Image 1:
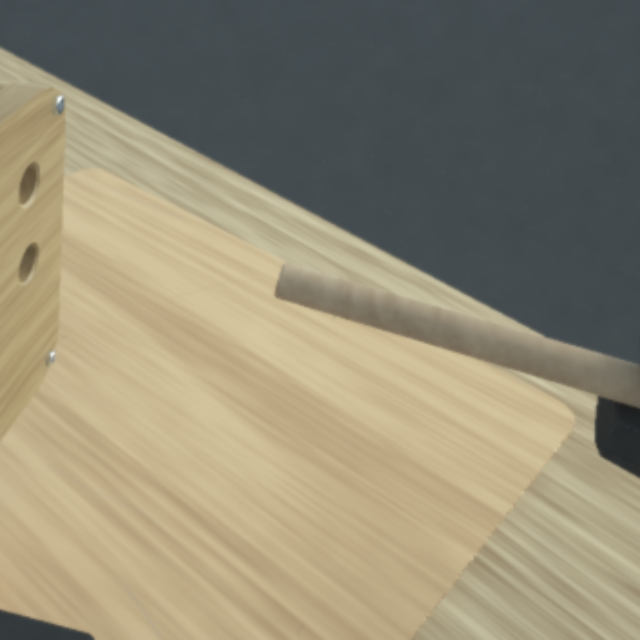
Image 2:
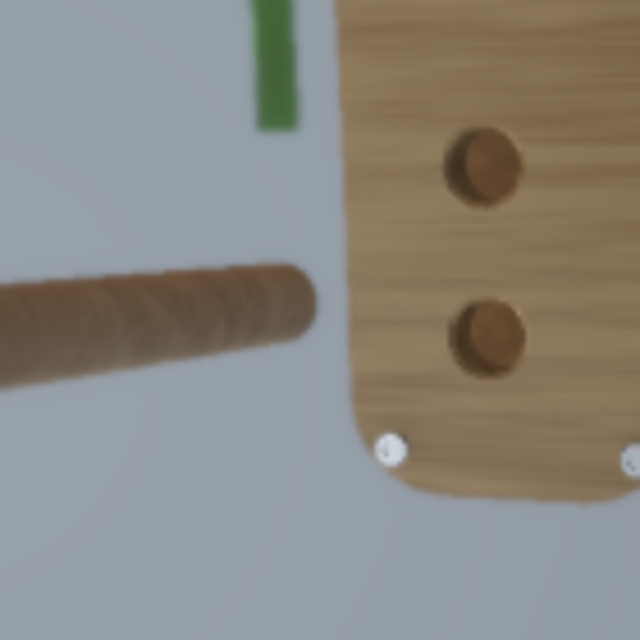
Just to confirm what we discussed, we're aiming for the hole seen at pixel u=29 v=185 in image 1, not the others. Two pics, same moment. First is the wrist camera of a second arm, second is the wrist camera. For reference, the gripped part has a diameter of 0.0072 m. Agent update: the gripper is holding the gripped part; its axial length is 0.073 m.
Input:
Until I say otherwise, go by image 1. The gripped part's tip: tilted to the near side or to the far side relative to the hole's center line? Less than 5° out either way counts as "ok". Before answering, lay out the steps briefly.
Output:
Tip at (278, 279)
50 mm back along its center line: (559, 362)
If it were straight, that would be at (565, 354)
The difference has a component of 3.3 px to the far side
At about 1.36 px/mm, that's 3.3 / 1.36 = 2.4 mm
Its back end leans asin(2.4 / 50) = 3° that way, so its tip points to the near side
Answer: ok
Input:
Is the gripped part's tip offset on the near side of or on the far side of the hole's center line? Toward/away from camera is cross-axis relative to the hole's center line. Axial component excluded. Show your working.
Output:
Image 1: tip at (278, 279), hole at (29, 185)
Image 2: tip at (283, 302), hole at (487, 337)
Let g be the gap along the axis, d the offset away from image 1's camera, and s the offset downward in image 1
s ≈ 6.0 mm
In image 1 it looks 50.8 mm out along the axis: 0.92 g + 0.39 d - 0.01 s = 50.8
In image 2 it looks -9.9 mm across the axis (down is positive): -0.83 d - 0.56 s = -9.9
Solving: g = 51.9 mm, d = 7.9 mm
Answer: far side
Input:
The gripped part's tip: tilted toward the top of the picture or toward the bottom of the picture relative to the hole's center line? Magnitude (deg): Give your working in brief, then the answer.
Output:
Tip at (278, 279)
50 mm back along its center line: (559, 362)
If it were straight, that would be at (565, 354)
The difference has a component of 9.9 px toward the bottom of the picture
At about 5.72 px/mm, that's 9.9 / 5.72 = 1.7 mm
Its back end leans asin(1.7 / 50) = 2° that way, so its tip points toward the top of the picture
Answer: up, 2°
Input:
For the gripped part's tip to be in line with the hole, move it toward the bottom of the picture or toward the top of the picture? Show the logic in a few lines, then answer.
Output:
Tip at (278, 279), hole at (29, 185)
Gap along the axis ≈ 51.8 mm
Pushed straight in, it lands at (36, 216)
Its miss has a component of 28.6 px toward the bottom of the picture
Scale that way ≈ 4.8 px/mm
Offset = 28.6 / 4.8 = 6.0 mm
Answer: up
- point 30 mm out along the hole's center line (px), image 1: (169, 219)
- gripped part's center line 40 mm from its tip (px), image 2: (46, 331)
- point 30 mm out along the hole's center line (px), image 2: (403, 374)
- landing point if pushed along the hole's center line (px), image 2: (456, 255)
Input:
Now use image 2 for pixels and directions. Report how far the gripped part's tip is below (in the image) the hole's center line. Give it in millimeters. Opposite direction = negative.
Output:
-10.0
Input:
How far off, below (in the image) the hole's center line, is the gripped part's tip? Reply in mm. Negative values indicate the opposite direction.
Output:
-10.0
